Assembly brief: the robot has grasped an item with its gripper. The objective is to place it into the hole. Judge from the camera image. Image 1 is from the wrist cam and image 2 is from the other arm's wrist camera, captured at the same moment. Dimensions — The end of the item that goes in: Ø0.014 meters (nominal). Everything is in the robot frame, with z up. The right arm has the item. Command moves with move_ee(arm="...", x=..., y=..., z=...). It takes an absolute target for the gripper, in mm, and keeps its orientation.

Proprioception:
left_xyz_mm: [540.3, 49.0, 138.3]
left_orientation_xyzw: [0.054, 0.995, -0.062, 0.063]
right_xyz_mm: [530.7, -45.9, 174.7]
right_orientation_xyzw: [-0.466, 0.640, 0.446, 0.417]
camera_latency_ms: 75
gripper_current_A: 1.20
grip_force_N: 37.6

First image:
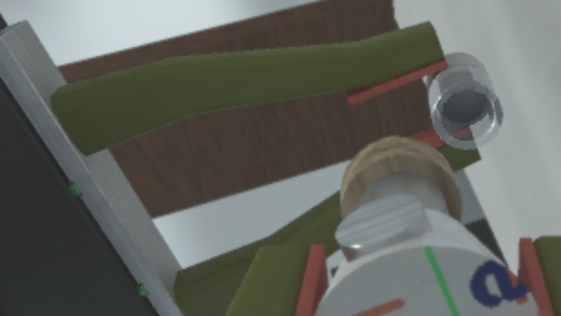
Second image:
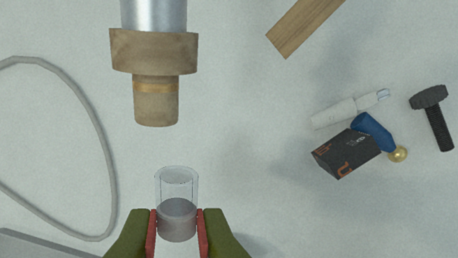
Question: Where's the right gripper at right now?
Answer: [530.7, -45.9, 174.7]
